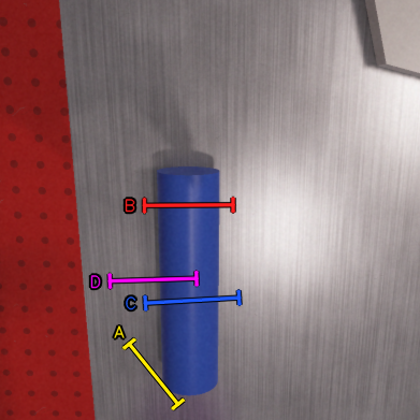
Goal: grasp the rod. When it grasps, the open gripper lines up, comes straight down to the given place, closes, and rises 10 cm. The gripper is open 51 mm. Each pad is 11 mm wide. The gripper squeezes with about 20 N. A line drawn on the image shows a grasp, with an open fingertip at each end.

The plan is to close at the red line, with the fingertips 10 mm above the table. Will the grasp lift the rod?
Yes
